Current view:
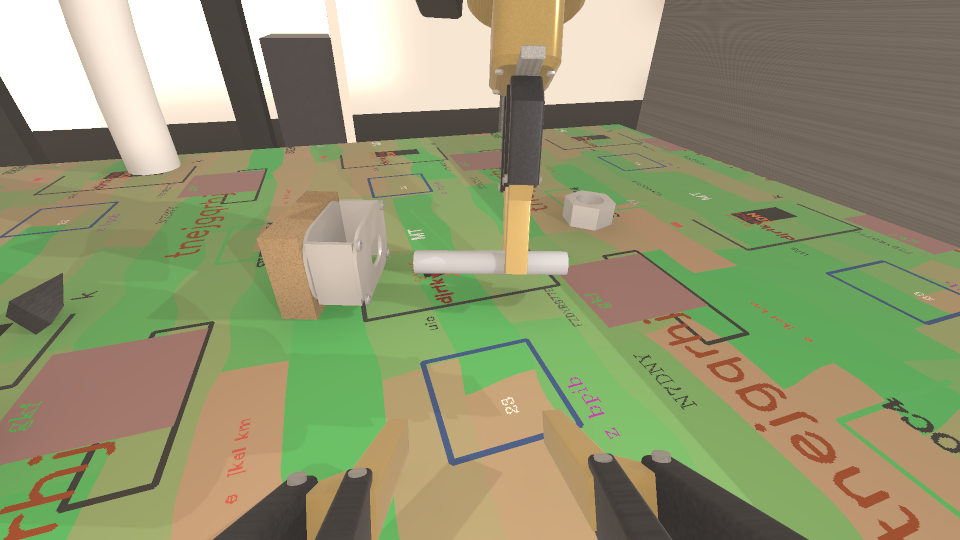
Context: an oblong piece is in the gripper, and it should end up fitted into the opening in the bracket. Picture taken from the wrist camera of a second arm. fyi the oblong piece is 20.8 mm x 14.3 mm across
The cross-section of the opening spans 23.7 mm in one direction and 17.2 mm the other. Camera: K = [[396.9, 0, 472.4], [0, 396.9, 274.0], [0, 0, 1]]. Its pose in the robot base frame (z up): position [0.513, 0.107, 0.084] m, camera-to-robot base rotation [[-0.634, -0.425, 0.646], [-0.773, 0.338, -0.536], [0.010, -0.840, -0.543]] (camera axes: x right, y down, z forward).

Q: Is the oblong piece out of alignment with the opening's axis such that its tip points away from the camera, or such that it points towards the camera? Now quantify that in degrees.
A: 2° away
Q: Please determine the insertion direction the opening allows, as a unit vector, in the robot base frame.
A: [0.66, 0.75, 0.00]
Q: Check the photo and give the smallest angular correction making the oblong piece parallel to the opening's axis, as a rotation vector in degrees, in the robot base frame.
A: [1, -1, 1]
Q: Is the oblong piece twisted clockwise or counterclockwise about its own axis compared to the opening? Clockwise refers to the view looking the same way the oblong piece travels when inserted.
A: clockwise
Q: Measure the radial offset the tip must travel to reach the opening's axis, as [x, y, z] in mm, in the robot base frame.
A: [6.8, -5.9, 2.9]
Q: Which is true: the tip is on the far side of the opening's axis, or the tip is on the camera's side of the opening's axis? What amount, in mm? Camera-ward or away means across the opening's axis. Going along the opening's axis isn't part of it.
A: Unclear from this view: somewhere between 12.0 mm to the camera's side and 1.0 mm to the camera's side. A closer look or another angle would help.
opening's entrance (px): [376, 249]
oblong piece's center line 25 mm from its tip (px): [455, 261]
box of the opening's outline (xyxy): [371, 234, 381, 265]
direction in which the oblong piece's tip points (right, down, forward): [-1.00, -0.01, 0.05]
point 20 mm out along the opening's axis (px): [407, 250]
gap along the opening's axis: 27.4 mm
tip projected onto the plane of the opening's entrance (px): [373, 260]
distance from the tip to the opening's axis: 9.5 mm
